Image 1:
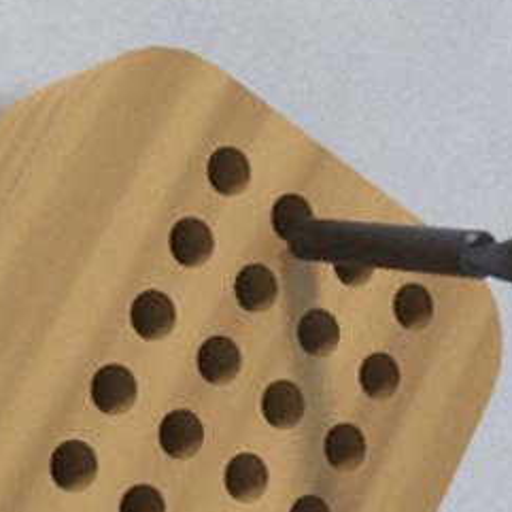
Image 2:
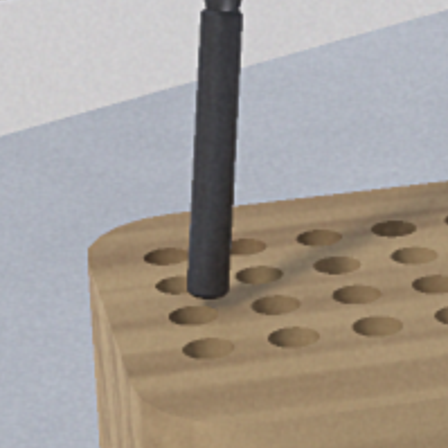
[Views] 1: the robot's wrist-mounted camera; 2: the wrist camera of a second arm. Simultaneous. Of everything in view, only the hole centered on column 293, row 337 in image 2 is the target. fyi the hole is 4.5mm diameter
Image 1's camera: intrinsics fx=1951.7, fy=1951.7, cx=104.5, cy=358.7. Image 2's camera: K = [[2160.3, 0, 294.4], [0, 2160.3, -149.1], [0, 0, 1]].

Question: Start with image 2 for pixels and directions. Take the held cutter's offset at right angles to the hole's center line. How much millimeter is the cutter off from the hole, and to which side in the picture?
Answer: 7 mm to the left
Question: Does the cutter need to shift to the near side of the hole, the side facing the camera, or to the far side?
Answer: near
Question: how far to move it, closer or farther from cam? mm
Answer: closer, 8 mm
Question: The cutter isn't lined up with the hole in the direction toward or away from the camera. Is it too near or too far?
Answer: Too far
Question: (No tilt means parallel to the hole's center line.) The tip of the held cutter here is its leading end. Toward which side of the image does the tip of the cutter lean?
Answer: Left
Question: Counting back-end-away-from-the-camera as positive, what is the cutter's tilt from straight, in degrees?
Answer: 6 degrees
